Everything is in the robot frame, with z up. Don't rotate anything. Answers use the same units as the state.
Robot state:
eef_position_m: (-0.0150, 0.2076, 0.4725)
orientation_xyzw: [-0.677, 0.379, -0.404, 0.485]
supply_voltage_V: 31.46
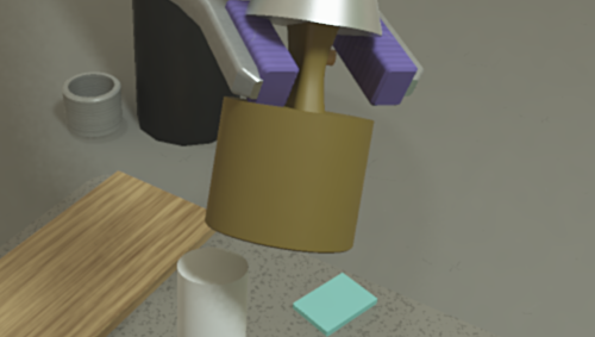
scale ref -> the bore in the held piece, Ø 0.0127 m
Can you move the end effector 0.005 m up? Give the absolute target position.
(-0.0150, 0.2076, 0.4775)
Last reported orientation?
[-0.677, 0.379, -0.404, 0.485]
